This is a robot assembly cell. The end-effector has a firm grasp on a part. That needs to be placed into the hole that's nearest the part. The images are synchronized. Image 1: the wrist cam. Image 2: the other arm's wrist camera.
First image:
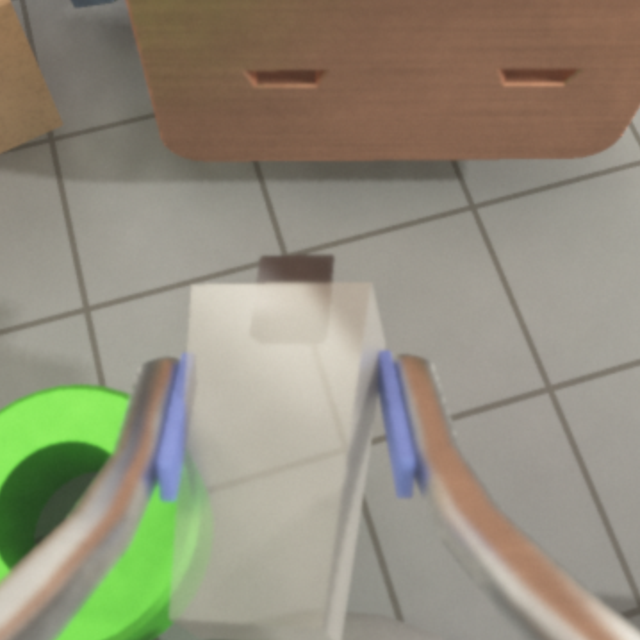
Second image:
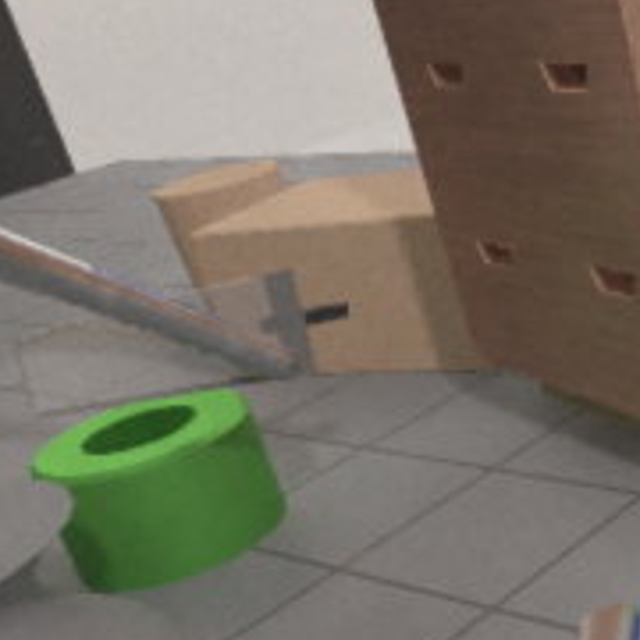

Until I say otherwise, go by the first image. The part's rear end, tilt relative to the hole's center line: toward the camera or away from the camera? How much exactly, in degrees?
7.0° toward
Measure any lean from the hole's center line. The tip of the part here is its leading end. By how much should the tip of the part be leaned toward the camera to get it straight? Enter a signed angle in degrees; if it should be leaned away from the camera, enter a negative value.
7.0°
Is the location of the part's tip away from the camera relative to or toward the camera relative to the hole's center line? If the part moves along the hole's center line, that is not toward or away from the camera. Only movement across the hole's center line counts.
toward
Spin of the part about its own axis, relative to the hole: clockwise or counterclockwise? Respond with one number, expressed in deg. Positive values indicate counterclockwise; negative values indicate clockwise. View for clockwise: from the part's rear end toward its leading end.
11.3
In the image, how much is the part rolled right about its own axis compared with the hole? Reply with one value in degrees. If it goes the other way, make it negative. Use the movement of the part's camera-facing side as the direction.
-11.3
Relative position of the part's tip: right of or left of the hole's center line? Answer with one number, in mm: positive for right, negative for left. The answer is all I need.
1
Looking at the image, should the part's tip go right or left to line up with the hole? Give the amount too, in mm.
1 mm left
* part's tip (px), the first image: [298, 259]
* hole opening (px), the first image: [286, 78]
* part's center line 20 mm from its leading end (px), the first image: [280, 423]
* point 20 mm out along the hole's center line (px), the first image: [287, 217]
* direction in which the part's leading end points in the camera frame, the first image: [0.09, -0.85, 0.52]
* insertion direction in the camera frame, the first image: [-0.02, -0.91, 0.42]
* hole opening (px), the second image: [496, 255]
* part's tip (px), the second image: [341, 310]
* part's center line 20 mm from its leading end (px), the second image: [193, 341]
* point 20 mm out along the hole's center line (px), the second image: [376, 300]
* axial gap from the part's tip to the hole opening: 26 mm
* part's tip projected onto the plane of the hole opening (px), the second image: [499, 251]
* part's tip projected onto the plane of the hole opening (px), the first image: [296, 75]
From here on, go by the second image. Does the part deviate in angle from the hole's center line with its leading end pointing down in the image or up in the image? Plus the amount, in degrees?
8.3° down
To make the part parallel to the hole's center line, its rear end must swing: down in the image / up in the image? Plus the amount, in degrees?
8.3° down
